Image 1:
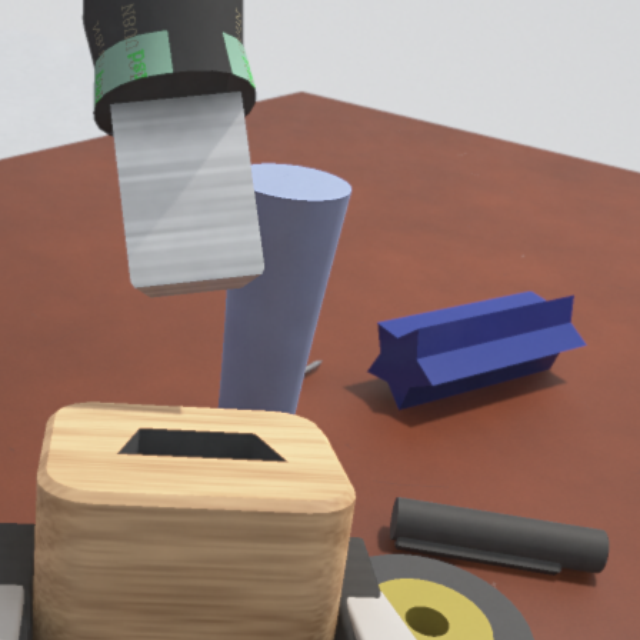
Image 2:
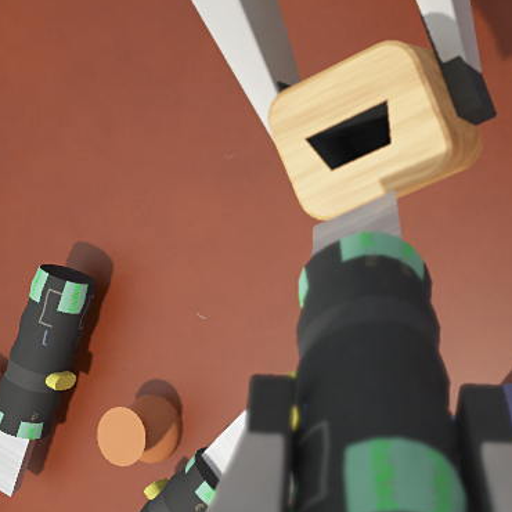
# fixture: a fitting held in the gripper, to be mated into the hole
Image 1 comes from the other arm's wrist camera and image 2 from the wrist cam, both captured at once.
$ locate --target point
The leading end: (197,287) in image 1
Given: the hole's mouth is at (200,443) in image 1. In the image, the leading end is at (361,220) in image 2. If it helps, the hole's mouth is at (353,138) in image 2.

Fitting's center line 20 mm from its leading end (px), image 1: (177,131)
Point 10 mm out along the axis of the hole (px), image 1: (208,358)
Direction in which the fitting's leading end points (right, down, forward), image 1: [0.12, 0.98, -0.13]
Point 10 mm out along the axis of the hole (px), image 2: (334,139)
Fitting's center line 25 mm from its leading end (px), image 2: (366,296)
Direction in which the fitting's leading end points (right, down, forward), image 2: [-0.05, -0.50, 0.87]
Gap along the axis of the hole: 14 mm
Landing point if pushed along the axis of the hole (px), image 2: (385,213)
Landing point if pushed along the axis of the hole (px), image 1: (187,396)
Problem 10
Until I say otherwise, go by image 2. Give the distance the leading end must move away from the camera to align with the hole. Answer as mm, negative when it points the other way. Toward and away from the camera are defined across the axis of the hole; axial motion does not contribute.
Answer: 4
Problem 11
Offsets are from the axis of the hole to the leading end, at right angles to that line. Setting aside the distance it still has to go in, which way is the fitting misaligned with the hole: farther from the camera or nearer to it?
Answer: Nearer
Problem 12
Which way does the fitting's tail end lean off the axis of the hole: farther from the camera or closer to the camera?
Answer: Closer
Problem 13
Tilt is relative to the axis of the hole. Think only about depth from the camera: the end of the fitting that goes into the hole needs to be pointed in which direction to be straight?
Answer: Toward the camera
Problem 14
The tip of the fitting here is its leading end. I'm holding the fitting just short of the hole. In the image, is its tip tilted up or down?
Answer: Up
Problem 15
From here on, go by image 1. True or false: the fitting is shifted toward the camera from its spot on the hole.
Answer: False
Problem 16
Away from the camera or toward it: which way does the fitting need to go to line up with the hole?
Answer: toward
